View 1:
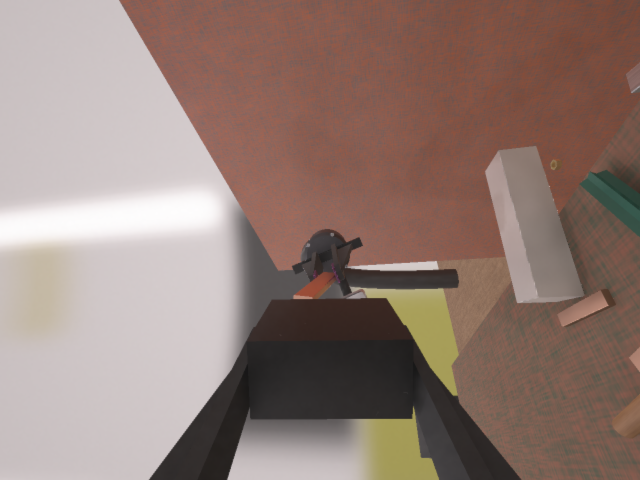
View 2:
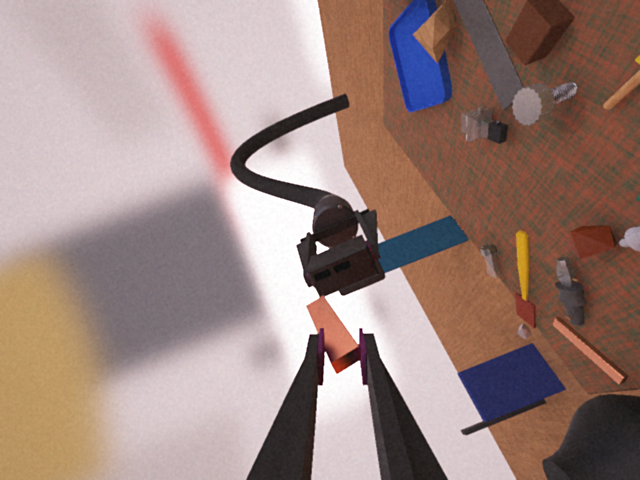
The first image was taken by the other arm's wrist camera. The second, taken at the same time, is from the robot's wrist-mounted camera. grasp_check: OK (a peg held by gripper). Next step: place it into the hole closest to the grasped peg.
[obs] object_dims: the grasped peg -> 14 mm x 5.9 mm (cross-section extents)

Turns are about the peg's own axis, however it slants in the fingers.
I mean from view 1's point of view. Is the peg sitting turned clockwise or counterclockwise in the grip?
clockwise

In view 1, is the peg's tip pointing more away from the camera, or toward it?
toward

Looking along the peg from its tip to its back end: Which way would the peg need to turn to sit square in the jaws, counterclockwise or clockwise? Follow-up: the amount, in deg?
counterclockwise, 25 deg

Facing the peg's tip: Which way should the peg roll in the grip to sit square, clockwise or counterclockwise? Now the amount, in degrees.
counterclockwise, 25 deg
